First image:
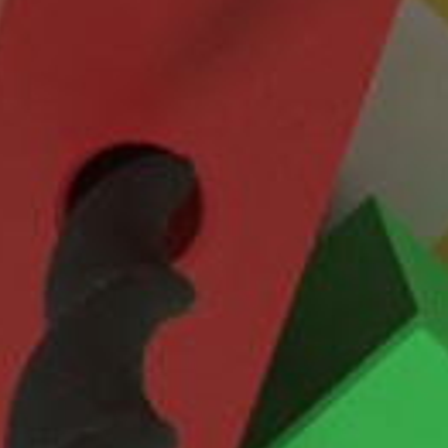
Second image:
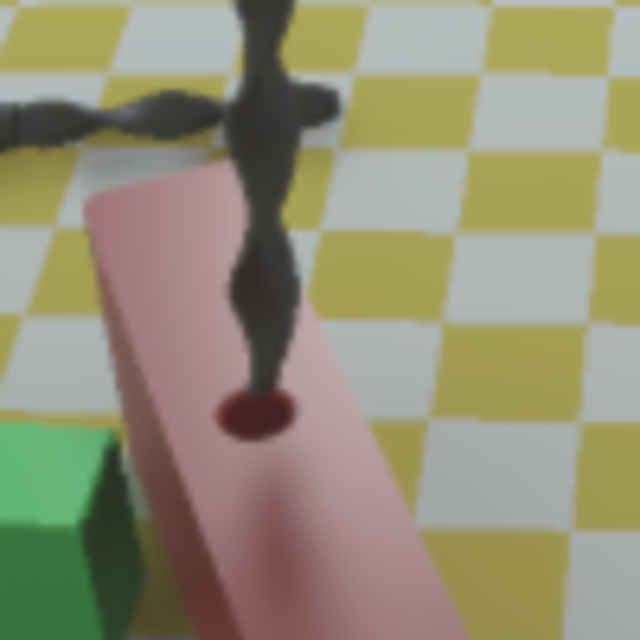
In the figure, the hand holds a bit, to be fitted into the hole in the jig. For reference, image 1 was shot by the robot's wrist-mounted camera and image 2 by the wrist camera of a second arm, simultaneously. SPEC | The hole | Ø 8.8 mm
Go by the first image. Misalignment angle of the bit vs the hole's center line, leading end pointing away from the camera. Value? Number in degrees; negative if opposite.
1
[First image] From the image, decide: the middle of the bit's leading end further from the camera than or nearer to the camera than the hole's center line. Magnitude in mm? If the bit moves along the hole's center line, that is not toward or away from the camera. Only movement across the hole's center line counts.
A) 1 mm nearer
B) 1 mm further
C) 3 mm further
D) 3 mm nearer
D
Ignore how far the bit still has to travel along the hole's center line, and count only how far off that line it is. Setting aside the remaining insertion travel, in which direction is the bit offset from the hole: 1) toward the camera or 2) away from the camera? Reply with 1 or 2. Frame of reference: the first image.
1
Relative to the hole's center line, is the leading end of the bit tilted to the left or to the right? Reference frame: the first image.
Right
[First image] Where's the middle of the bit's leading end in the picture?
[138, 202]
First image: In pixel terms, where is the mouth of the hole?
[134, 211]
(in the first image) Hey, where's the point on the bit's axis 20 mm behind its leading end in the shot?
[115, 316]
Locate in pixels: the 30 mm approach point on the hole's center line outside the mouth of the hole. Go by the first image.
[162, 387]
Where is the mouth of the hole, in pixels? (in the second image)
[256, 413]
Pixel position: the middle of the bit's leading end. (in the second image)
[264, 377]
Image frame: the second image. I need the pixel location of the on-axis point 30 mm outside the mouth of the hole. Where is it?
[227, 214]
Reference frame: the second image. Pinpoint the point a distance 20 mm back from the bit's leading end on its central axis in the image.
[262, 236]
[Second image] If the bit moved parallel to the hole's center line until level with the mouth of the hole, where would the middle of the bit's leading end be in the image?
[271, 425]
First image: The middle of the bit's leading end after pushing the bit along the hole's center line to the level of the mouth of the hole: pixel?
[131, 164]
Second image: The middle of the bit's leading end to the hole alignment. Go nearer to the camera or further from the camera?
Further
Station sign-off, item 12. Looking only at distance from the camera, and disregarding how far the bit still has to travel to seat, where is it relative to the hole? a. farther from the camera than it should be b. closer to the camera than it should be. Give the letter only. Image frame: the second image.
b
